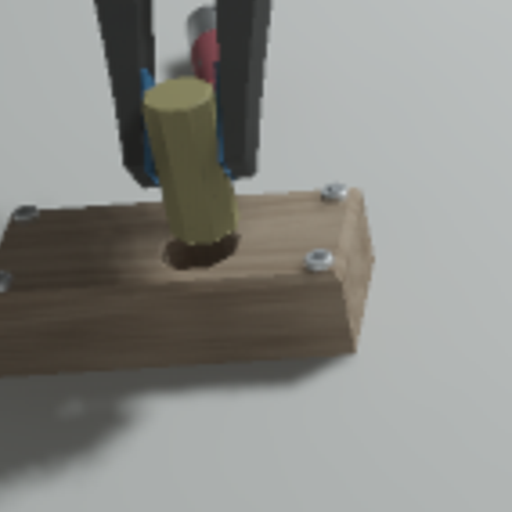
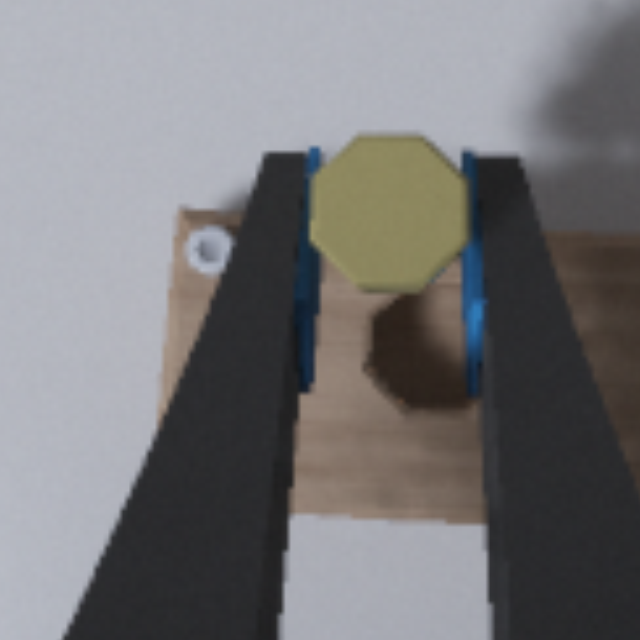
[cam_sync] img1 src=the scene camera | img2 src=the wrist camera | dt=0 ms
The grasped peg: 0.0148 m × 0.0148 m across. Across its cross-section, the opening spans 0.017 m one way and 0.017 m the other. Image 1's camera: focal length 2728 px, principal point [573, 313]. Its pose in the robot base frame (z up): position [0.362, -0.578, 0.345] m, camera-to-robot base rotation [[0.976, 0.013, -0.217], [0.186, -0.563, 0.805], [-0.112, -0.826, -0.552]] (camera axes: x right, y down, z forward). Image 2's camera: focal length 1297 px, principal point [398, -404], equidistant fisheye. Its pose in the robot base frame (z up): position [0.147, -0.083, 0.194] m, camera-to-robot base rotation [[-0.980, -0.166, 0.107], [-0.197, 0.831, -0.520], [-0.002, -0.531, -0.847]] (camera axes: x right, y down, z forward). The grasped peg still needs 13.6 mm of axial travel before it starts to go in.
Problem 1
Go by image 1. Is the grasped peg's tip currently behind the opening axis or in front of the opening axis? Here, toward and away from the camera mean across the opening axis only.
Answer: In front
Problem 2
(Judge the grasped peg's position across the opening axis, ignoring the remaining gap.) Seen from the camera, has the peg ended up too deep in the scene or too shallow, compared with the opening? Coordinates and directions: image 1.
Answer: Too shallow
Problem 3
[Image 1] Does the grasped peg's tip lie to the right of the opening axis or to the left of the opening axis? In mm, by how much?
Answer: Right, 2.6 mm
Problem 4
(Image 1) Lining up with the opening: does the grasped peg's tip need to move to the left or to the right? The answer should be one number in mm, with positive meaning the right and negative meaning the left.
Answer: -2.6
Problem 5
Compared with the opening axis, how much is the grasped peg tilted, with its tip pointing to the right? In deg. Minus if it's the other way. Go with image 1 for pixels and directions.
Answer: 0
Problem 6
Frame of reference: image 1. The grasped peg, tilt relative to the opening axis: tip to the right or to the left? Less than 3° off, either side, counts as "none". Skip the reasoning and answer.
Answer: none
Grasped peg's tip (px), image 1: [206, 227]
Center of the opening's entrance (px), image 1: [198, 247]
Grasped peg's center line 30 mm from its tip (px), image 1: [180, 109]
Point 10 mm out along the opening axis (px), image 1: [190, 210]
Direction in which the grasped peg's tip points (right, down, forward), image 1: [0.11, 0.83, 0.55]
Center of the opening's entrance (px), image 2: [439, 347]
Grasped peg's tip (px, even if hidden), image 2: [392, 233]
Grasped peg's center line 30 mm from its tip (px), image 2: [390, 213]
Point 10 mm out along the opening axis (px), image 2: [441, 348]
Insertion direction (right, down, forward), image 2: [0.00, 0.53, 0.85]
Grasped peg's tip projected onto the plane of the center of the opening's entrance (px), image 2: [393, 240]
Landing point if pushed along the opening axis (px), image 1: [217, 278]
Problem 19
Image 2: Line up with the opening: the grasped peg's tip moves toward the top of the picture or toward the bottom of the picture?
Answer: Down
